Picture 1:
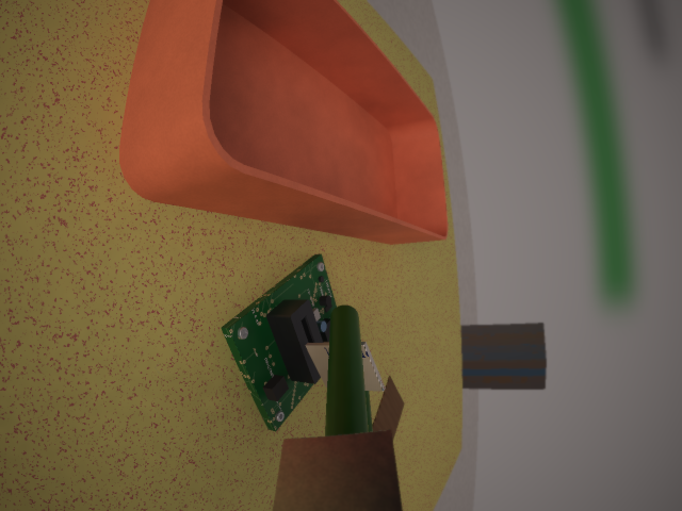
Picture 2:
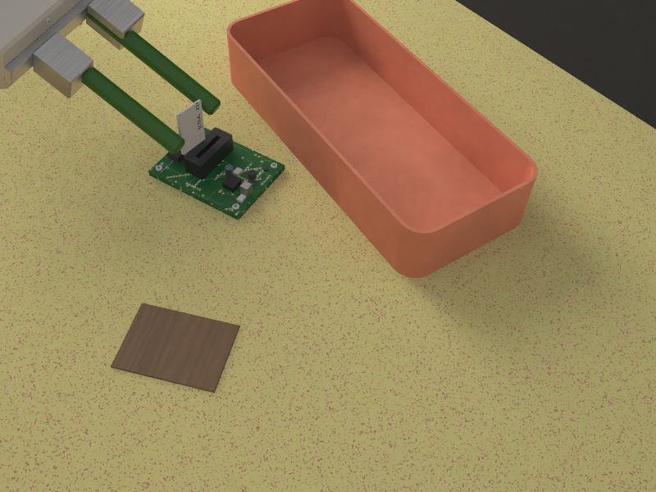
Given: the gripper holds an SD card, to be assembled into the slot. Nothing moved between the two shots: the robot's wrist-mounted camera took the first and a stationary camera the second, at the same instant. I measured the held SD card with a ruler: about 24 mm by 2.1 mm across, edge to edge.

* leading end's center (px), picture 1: (316, 365)
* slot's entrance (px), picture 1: (311, 342)
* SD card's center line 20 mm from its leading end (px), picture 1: (351, 366)
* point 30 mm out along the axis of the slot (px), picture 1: (371, 346)
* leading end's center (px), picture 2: (193, 146)
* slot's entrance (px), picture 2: (208, 146)
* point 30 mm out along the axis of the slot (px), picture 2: (203, 114)
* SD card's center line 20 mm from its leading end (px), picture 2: (190, 122)
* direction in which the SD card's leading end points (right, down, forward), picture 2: [-0.01, 0.75, 0.66]
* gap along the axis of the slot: 0.33 cm
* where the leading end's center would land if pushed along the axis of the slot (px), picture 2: (194, 150)
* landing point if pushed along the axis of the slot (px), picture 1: (310, 365)

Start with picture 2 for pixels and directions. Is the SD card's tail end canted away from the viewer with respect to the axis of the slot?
yes

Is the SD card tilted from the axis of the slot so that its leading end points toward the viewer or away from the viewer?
toward

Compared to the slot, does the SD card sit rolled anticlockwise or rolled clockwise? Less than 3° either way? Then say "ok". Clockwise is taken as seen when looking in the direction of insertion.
ok

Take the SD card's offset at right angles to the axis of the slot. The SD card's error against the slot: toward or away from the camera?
Toward

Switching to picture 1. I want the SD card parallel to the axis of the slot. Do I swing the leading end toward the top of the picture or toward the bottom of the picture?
up

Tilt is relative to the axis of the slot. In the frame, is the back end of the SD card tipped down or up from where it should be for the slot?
up
